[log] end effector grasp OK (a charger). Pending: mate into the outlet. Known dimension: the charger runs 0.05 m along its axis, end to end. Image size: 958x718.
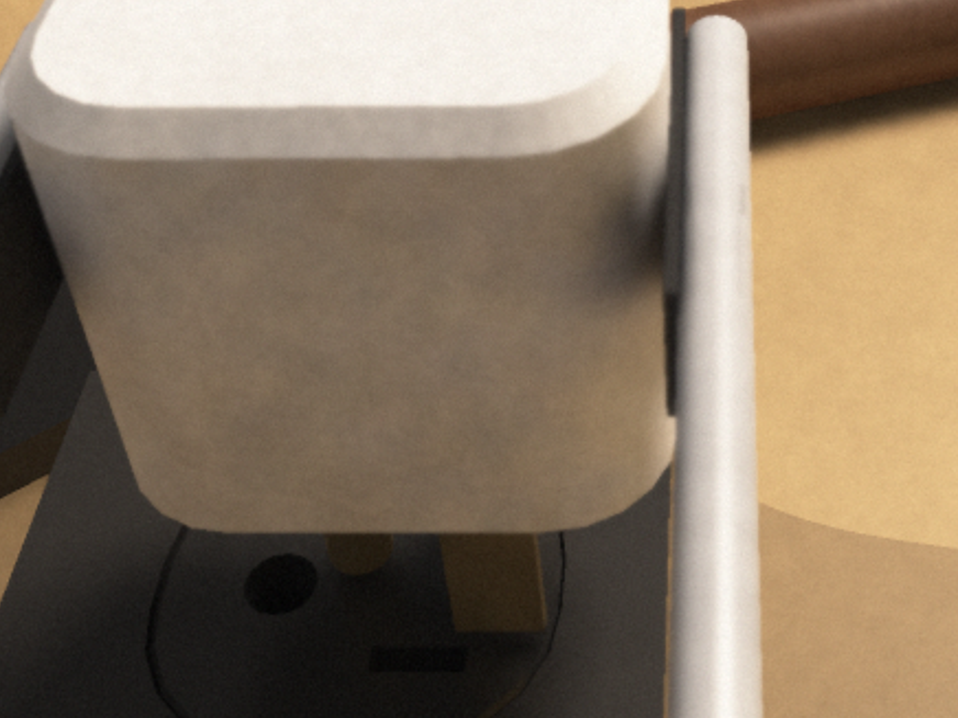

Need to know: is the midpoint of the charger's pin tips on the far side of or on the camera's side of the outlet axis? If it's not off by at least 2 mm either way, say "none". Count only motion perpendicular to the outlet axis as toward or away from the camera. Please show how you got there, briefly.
Leading end at (441, 551), outlet at (360, 583)
Gap along the axis ≈ 1.2 mm
Pushed straight in, it lands at (443, 561)
Its miss has a component of 0.7 px away from the camera
Scale that way ≈ 11.01 px/mm
Offset = 0.7 / 11.01 = 0.1 mm
Answer: none
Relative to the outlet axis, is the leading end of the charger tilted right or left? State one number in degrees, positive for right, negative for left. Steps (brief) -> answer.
Leading end at (441, 551)
30 mm back along its center line: (389, 258)
If it were straight, that would be at (390, 258)
The difference has a component of 0.9 px left
At about 16.21 px/mm, that's 0.9 / 16.21 = 0.1 mm
Its rear end leans asin(0.1 / 30) = 0° that way
Answer: 0
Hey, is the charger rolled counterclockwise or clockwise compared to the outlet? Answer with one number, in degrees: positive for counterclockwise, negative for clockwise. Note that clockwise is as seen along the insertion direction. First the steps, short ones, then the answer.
Across its leading end, its midline runs from (330, 551) to (551, 551)
Matched to the outlet, that would run from (330, 551) to (551, 551)
So it's rolled about 0°
Answer: 0
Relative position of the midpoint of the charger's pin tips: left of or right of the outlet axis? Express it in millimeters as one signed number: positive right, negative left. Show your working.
Leading end at (441, 551), outlet at (360, 583)
Gap along the axis ≈ 1.2 mm
Pushed straight in, it lands at (443, 561)
Its miss has a component of 85.3 px right
Scale that way ≈ 13.87 px/mm
Offset = 85.3 / 13.87 = 6.1 mm
Answer: 6.1
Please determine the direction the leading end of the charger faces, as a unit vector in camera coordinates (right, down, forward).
[0.01, 0.78, 0.63]
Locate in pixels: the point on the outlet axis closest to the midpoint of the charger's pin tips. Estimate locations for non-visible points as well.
(358, 573)
